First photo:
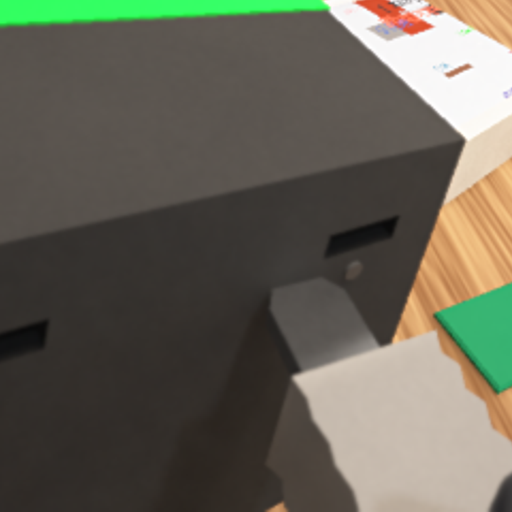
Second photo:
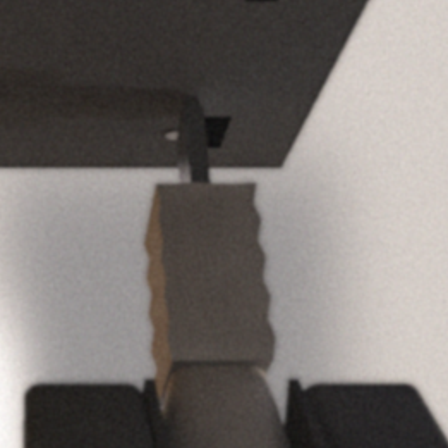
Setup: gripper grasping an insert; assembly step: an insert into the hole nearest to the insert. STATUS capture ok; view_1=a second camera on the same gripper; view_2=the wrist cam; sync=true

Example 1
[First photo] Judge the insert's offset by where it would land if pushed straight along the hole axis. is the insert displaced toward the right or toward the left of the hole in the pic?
toward the left
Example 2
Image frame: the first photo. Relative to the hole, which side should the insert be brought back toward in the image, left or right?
Right
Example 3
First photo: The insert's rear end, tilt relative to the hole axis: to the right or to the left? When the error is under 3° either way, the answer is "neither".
left
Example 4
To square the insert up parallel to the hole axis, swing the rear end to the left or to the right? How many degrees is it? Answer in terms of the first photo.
5° right
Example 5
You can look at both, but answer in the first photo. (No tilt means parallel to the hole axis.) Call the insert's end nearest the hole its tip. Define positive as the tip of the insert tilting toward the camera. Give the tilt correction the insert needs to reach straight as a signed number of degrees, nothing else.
4
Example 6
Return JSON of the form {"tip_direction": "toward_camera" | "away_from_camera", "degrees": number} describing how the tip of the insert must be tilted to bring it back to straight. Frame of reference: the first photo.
{"tip_direction": "toward_camera", "degrees": 4}
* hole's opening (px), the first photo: (362, 236)
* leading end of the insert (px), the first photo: (295, 288)
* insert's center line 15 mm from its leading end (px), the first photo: (365, 414)
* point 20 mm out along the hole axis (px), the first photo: (486, 383)
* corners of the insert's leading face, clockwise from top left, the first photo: (272, 289), (321, 277), (318, 287), (269, 300)
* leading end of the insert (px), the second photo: (187, 109)
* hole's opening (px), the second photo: (212, 132)
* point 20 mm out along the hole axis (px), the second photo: (226, 302)
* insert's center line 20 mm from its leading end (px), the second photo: (203, 278)
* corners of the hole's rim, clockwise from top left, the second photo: (204, 116), (232, 116), (220, 148), (193, 148)
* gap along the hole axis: 0.4 mm
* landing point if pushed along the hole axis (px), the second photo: (187, 105)
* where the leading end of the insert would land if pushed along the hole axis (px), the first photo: (293, 285)
